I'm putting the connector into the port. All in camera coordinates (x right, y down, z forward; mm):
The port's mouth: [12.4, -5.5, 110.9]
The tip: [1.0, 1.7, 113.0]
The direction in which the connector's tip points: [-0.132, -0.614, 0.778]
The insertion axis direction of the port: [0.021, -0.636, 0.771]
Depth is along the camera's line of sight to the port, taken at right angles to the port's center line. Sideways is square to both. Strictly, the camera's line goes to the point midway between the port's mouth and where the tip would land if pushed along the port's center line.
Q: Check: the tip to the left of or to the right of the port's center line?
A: Left

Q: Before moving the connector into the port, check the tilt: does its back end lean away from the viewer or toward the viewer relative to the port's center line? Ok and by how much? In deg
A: 1° toward

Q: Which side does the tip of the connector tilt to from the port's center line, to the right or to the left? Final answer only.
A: Left

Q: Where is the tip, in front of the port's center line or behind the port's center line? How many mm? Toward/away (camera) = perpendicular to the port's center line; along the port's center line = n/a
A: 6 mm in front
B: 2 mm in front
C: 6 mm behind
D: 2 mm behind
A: C
